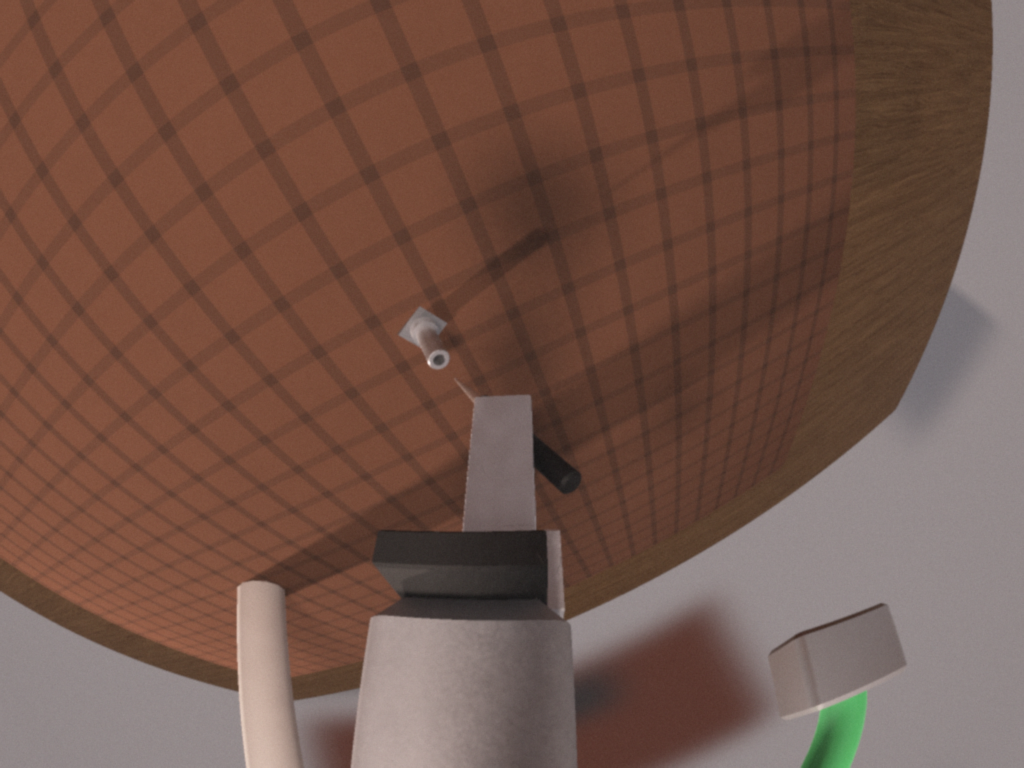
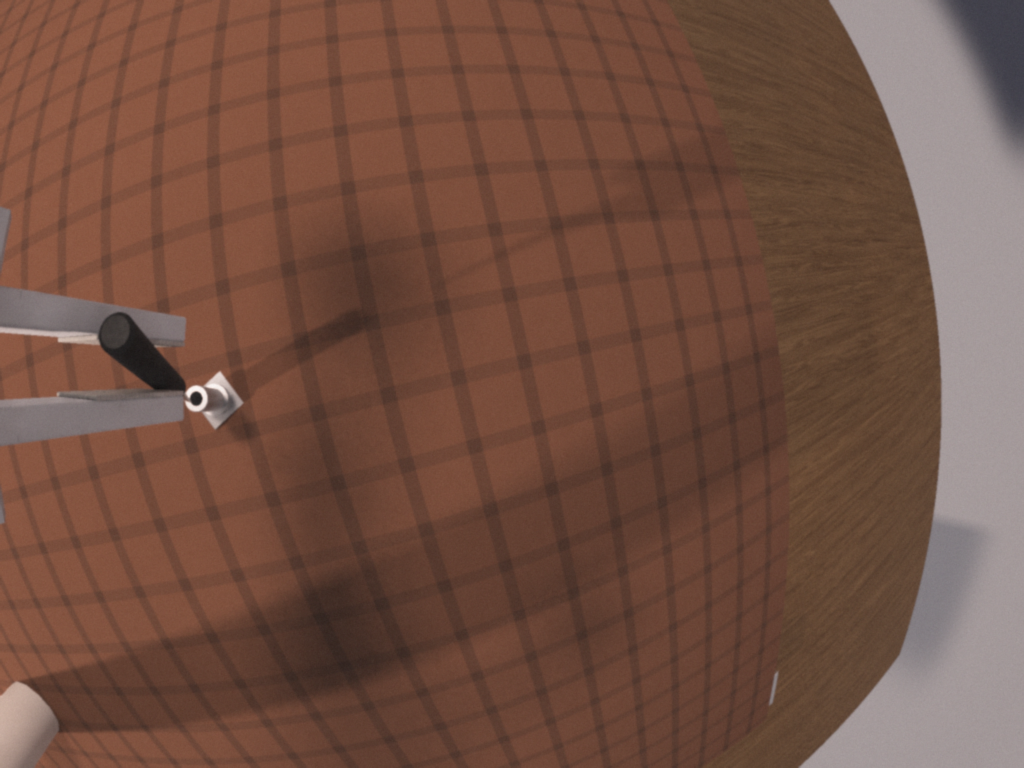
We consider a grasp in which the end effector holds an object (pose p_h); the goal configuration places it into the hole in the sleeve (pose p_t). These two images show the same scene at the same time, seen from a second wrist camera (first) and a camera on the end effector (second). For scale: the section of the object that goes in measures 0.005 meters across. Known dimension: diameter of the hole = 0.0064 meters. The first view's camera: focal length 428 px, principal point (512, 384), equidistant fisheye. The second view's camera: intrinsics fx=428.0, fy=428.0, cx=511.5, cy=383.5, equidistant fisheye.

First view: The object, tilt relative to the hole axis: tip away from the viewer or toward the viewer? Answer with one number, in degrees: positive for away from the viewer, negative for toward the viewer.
6
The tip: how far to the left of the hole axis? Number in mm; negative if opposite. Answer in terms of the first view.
-2
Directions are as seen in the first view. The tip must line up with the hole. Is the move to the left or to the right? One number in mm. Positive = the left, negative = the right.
2
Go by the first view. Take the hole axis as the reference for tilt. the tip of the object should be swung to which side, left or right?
right
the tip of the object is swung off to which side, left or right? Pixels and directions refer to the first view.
left
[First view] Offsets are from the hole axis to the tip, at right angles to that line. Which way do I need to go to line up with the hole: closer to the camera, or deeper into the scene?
Closer to the camera.
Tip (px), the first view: (455, 378)
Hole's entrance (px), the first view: (439, 360)
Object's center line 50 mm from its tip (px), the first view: (508, 427)
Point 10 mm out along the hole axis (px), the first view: (444, 370)
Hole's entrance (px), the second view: (196, 398)
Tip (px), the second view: (189, 401)
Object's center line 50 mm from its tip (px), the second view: (159, 374)
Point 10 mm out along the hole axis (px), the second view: (188, 398)
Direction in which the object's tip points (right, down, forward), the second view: [-0.53, 0.18, 0.83]
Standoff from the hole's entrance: 17 mm
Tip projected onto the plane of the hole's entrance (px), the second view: (202, 401)
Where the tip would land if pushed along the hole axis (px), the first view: (445, 360)
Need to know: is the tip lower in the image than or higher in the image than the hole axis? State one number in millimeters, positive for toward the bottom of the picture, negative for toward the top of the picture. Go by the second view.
1
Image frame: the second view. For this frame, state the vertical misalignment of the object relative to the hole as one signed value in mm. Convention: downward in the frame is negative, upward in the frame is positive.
-1 mm
